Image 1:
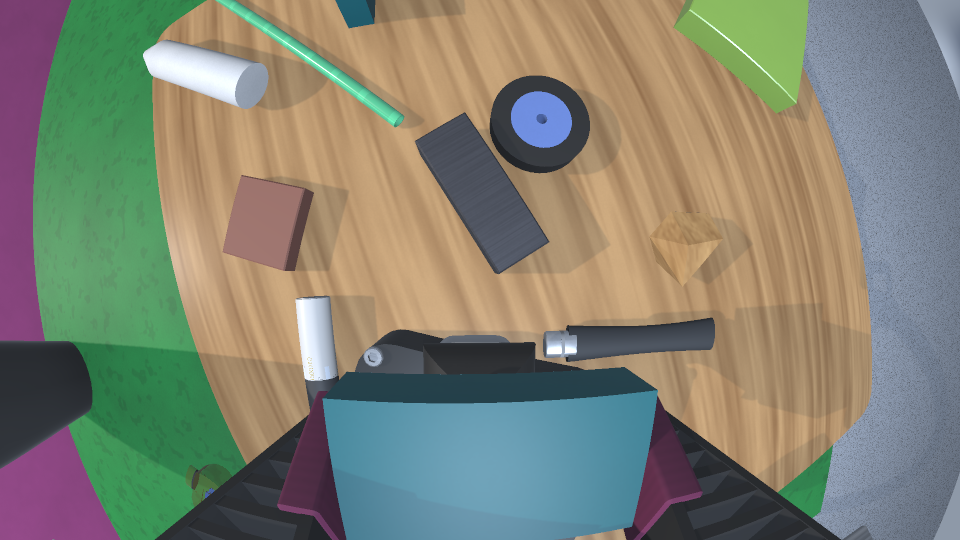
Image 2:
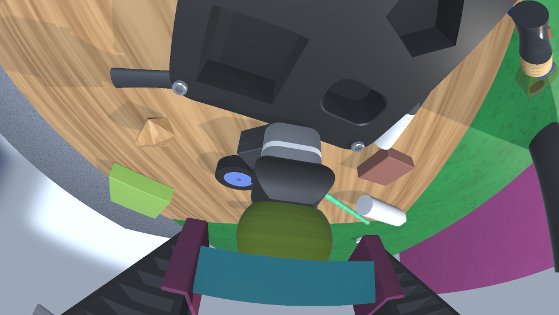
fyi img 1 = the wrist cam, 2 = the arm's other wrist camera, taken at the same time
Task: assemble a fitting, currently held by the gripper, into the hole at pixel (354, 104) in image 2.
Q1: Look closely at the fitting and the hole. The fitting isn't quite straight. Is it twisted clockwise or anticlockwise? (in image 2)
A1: anticlockwise

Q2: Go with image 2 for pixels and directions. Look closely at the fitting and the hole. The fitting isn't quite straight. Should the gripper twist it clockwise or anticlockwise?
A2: clockwise

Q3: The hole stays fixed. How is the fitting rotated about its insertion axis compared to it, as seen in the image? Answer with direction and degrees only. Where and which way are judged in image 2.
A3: counterclockwise 13 degrees

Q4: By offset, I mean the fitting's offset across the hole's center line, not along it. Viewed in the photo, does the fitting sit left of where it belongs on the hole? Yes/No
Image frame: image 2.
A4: Yes

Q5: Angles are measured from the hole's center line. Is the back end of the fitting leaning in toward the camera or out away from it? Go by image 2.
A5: toward

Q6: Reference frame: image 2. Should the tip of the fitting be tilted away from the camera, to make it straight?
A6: No

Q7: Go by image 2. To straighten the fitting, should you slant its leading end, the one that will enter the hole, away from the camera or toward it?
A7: toward

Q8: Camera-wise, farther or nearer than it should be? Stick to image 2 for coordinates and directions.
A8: Farther
